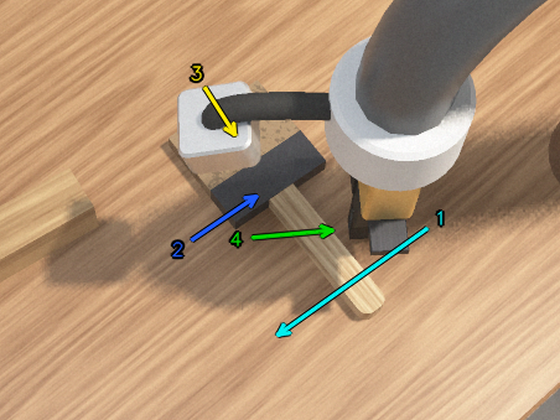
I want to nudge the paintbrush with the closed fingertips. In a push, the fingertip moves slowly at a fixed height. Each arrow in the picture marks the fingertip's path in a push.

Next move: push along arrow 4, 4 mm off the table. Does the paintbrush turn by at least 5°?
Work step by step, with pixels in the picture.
The push goes from [253, 237] to [331, 230].
In the picture, it goes mostly right.
The center of mass is at [271, 183].
The push's line passes below the center of mass.
Pushing right, below the center of mass, turns it counterclockwise.
Answer: Yes.
